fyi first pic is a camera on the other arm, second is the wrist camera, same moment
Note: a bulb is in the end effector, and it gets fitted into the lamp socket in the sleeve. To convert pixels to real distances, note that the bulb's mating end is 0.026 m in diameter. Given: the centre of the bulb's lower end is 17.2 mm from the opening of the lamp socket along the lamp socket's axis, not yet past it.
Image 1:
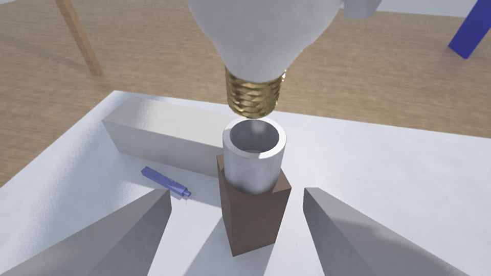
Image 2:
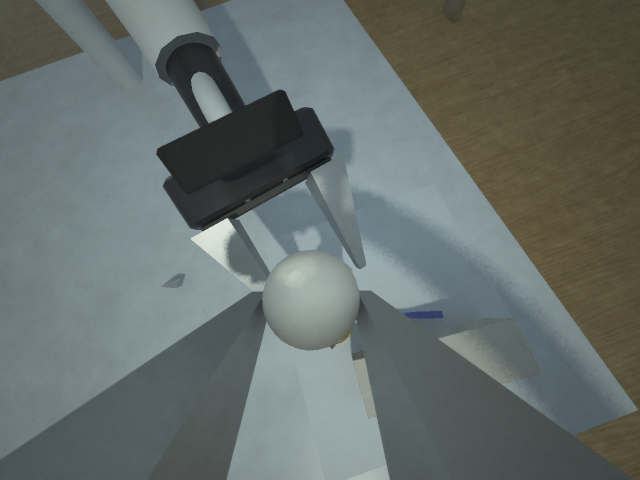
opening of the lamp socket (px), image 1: [254, 134]
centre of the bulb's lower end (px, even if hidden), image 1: [252, 99]
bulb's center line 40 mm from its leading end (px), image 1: [259, 25]
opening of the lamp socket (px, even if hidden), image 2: [327, 316]
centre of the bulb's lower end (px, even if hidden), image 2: [334, 324]
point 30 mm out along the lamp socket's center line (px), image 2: [324, 315]
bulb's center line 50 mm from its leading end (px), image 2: [314, 300]
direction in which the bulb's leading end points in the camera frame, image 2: [0.25, 0.54, 0.80]
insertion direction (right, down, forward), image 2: [0.10, 0.33, 0.94]
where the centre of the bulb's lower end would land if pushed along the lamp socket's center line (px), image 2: [335, 324]
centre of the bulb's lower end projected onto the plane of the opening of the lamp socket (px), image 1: [250, 125]
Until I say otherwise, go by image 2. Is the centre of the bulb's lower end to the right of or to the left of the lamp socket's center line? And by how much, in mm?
right, 6 mm
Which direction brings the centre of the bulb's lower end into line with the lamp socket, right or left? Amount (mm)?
left, 6 mm
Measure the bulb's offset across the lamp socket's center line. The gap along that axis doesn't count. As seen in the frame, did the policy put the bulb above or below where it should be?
Below
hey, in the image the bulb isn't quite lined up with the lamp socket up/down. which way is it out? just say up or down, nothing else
down
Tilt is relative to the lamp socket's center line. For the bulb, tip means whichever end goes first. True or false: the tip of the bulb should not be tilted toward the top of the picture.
False
